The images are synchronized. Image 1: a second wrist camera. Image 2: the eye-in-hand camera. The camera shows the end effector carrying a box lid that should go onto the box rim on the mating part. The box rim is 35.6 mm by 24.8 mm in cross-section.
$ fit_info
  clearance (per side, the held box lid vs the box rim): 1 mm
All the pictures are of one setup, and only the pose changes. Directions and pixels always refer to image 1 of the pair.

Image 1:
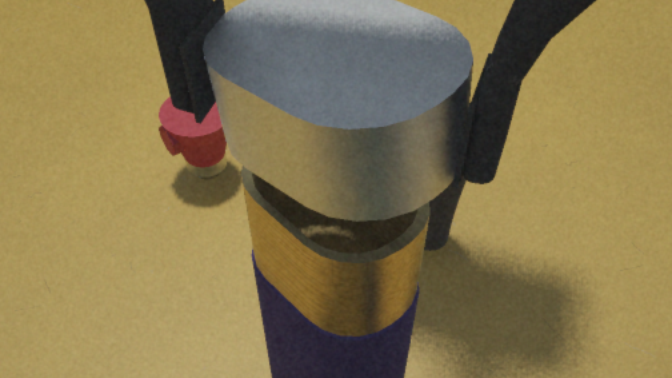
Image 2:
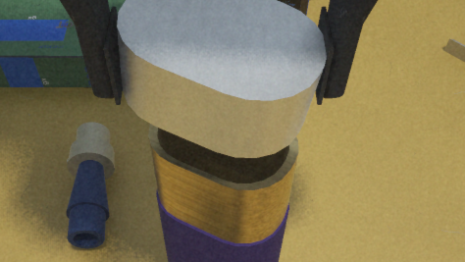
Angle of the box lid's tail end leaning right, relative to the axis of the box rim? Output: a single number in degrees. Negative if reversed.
-5
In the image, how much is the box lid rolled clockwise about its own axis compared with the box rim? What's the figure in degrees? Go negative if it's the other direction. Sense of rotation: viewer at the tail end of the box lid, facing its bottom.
-4
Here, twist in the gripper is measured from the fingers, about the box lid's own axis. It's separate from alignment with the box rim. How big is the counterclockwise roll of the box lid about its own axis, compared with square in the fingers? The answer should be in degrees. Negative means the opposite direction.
-25
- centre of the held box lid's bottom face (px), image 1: [341, 139]
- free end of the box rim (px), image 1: [333, 186]
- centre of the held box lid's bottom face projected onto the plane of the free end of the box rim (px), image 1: [341, 193]
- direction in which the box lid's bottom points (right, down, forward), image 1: [0.08, 0.62, 0.78]

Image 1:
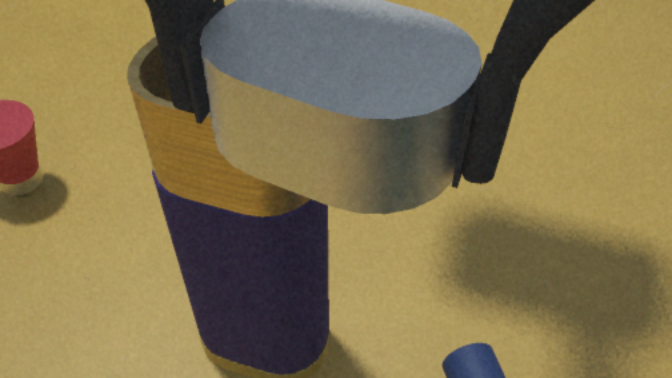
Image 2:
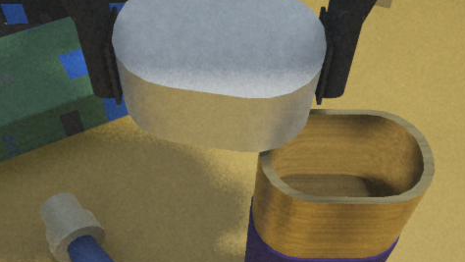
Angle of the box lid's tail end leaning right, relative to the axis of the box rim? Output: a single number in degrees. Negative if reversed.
1
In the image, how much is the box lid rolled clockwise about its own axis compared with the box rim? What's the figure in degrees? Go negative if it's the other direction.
9
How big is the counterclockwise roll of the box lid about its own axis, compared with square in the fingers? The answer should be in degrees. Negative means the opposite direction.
-9
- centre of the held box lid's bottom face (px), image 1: [337, 139]
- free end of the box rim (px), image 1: [225, 71]
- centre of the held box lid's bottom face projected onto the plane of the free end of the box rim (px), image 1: [337, 154]
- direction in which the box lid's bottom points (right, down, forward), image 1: [-0.01, 0.64, 0.77]
